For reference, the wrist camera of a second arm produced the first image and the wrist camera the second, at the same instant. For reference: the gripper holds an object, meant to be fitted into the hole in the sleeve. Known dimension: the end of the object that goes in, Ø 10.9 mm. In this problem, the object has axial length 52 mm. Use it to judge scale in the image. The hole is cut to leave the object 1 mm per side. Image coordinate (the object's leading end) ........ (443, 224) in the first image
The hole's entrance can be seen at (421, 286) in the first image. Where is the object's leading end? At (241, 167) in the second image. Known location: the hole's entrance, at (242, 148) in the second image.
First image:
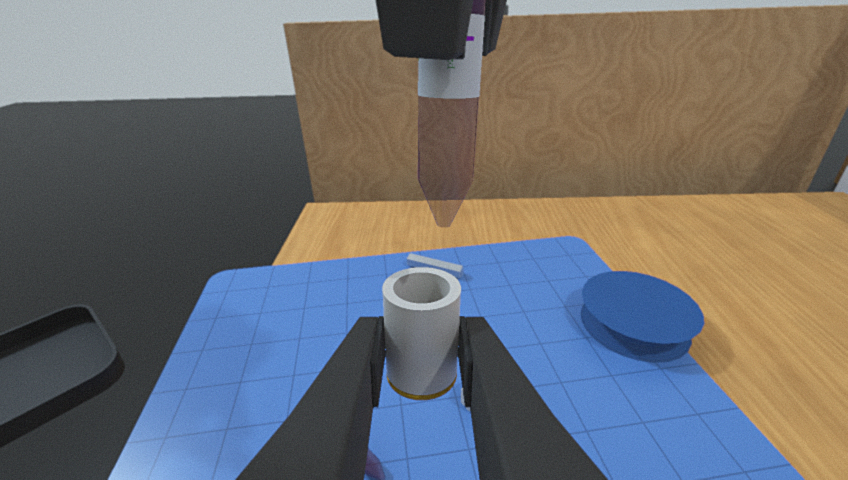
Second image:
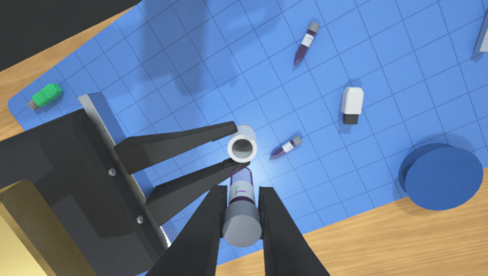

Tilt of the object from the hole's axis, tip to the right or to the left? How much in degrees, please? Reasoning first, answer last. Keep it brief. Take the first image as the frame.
Tip at (443, 224)
30 mm back along its center line: (449, 66)
If it were straight, that would be at (447, 67)
The difference has a component of 2.2 px to the right
At about 5.74 px/mm, that's 2.2 / 5.74 = 0.4 mm
Its back end leans asin(0.4 / 30) = 1° that way, so its tip points to the left
Answer: 1 degree left

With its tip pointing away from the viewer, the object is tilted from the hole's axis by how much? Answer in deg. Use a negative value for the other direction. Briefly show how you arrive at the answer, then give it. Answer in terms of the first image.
If it were straight, the object would be seen about 66° from end-on
It's seen about 67° from end-on
Its back end leans 67 - 66 = 1° away from the viewer, so its tip points toward the viewer
Answer: -1

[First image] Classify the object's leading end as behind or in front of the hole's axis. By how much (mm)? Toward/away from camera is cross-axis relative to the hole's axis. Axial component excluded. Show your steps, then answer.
The first image: tip at (443, 224), hole at (421, 286)
The second image: tip at (241, 167), hole at (242, 148)
Let g be the gap along the axis, d the offset away from the first image's camera, and s the offset to the right in the first image
s ≈ 4.6 mm
In the first image it looks 12.6 mm out along the axis: 0.84 g + 0.54 d - 0.02 s = 12.6
In the second image it looks 0.1 mm across the axis (right is positive): 0.92 d + 0.39 s = 0.1
Solving: g = 16.3 mm, d = -1.8 mm
Answer: 1.8 mm in front
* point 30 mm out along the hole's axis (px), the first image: (421, 155)
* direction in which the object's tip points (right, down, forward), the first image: [-0.01, 0.91, 0.41]
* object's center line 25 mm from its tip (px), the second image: (241, 191)
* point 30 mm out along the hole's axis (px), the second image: (241, 170)
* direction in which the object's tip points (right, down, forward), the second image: [-0.01, -0.29, 0.96]
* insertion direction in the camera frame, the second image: [0.02, -0.28, 0.96]
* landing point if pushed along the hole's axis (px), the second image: (242, 156)
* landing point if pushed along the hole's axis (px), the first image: (442, 291)

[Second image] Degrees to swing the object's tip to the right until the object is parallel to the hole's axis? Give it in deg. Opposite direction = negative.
2
